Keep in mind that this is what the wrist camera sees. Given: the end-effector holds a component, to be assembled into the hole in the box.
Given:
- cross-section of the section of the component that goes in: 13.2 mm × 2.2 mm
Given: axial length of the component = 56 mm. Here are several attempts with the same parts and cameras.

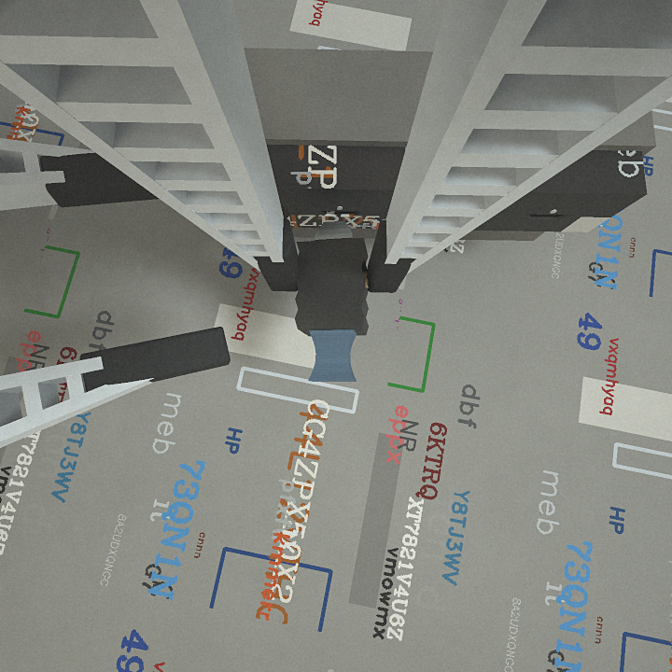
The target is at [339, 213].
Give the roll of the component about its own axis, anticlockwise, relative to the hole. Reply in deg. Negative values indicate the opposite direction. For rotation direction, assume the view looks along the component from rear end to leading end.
10
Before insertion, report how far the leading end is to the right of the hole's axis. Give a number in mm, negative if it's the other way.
-1.8
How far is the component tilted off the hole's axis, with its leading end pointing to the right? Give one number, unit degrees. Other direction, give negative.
0
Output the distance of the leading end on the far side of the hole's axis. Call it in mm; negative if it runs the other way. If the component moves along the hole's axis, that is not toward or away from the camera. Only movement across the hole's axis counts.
-2.6
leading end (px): [334, 222]

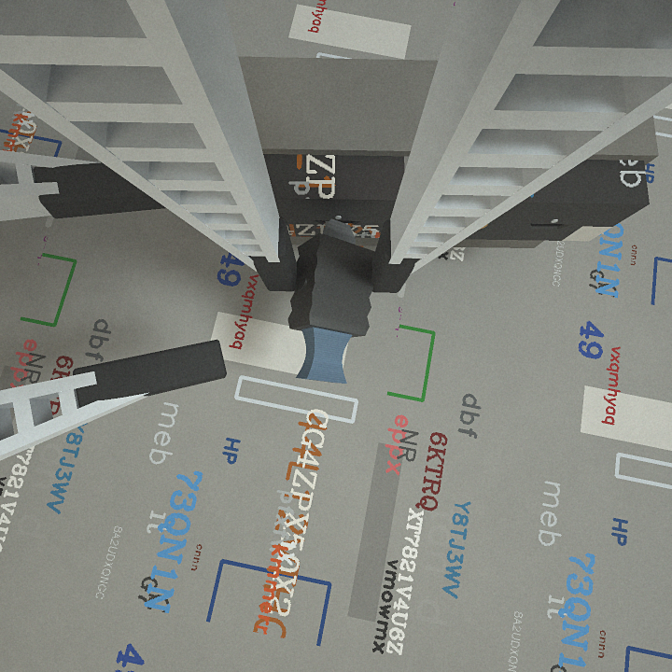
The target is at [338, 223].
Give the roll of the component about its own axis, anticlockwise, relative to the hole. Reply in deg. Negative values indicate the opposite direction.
-29
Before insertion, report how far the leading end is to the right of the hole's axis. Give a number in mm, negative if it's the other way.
0.6
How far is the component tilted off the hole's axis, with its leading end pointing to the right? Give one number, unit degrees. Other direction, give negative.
6
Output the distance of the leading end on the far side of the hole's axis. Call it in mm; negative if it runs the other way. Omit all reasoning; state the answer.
-1.9
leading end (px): [339, 222]

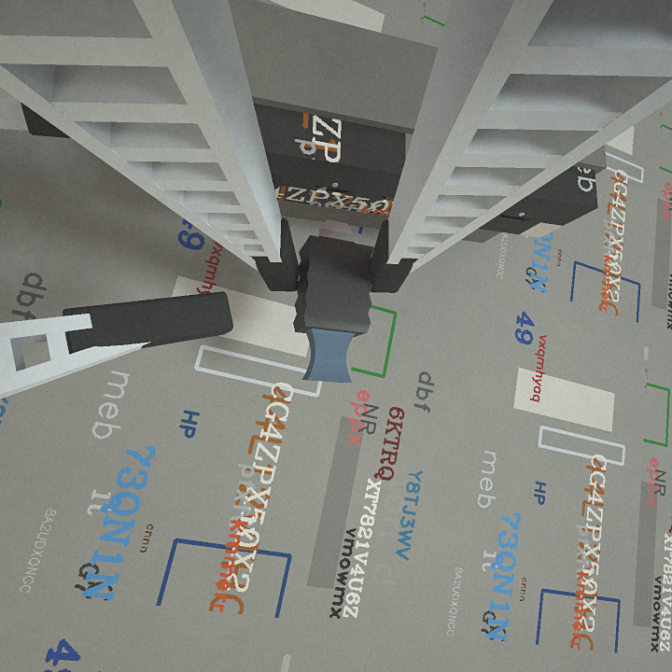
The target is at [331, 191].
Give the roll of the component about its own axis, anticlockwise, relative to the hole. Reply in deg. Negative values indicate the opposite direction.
-4
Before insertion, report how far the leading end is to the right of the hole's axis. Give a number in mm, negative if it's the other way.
2.3
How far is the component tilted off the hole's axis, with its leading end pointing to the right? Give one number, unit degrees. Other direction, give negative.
2
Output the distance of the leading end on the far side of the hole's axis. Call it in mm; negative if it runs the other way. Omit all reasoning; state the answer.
-0.3
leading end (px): [337, 222]

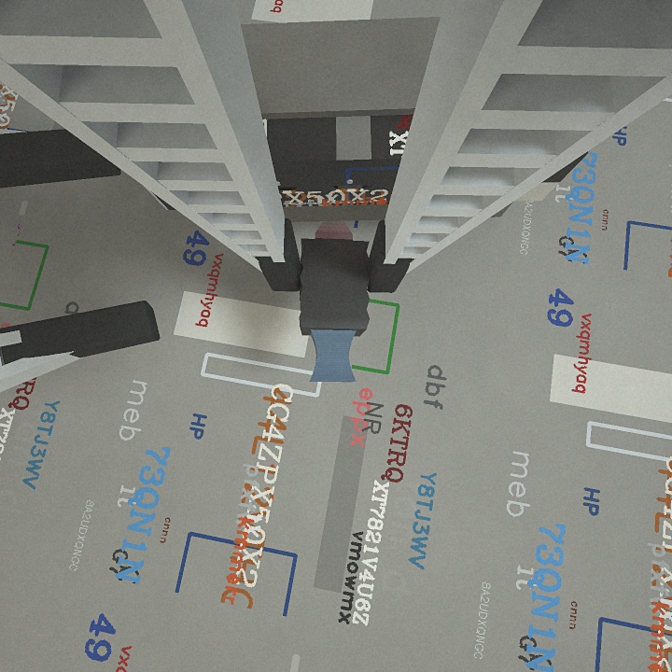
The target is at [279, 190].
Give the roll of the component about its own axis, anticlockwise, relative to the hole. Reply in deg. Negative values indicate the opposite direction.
-6
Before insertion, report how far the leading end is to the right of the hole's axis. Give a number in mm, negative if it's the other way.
19.3
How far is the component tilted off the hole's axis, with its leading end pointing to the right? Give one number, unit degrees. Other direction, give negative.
1
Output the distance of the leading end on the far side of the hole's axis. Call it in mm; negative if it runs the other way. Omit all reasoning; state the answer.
-1.8
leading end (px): [333, 222]

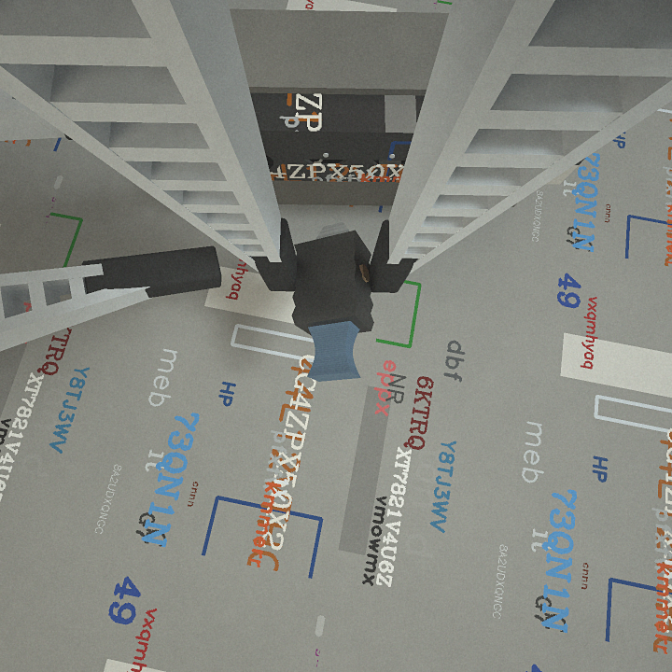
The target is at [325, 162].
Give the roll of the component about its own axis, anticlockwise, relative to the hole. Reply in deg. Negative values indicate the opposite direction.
24
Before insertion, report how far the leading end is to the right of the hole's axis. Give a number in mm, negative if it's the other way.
3.1
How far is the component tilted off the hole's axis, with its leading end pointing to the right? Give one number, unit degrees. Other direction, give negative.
0
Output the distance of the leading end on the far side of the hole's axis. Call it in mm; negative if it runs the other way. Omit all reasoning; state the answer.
-5.2
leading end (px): [333, 225]

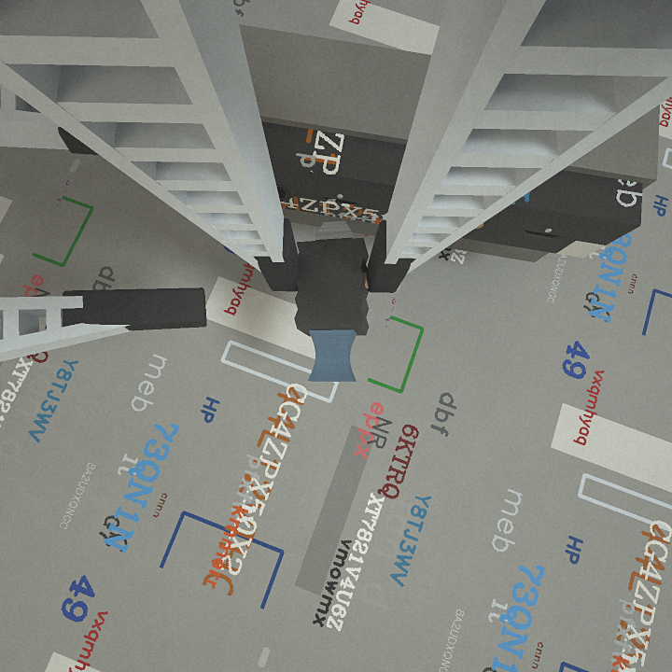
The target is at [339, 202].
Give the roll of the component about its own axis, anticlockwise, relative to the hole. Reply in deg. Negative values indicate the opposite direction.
11
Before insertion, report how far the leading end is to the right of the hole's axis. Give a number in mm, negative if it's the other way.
-0.6
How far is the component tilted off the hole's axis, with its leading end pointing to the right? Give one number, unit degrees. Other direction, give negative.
-9
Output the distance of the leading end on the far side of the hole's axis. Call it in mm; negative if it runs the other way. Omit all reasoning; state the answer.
-5.2
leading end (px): [334, 222]

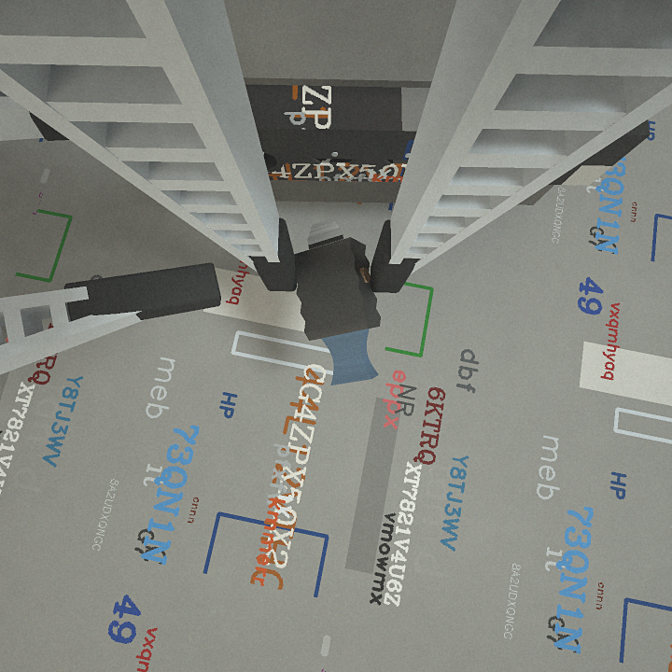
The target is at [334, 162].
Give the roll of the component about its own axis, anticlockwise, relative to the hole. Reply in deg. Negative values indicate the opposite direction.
23
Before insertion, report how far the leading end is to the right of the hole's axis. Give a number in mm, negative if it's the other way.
-3.9
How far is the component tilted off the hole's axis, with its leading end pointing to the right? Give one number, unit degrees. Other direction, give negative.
-12
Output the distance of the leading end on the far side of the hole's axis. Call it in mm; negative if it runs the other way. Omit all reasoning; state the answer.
0.6
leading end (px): [322, 221]

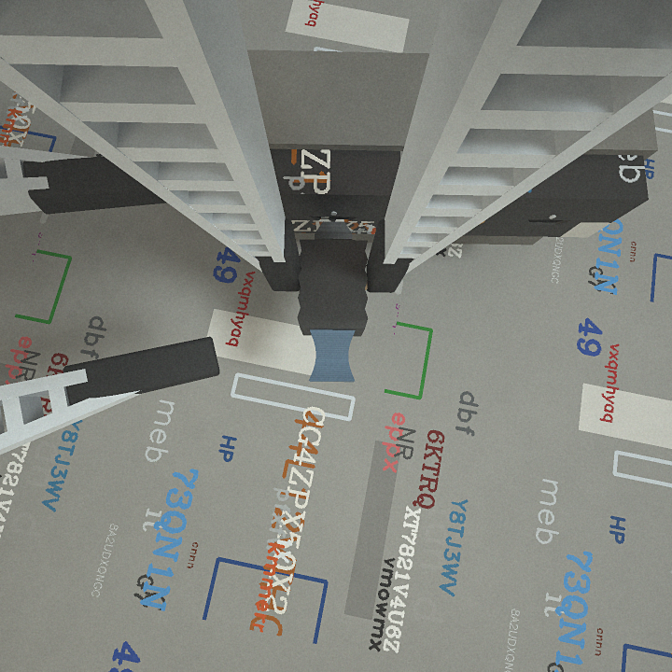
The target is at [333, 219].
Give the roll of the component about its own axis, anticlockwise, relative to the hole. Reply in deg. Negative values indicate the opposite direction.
0
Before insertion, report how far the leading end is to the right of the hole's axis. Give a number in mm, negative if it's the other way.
0.0
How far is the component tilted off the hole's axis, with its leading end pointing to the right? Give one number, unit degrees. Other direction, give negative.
0
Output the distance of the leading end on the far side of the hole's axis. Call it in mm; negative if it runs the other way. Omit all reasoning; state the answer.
0.0
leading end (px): [333, 222]
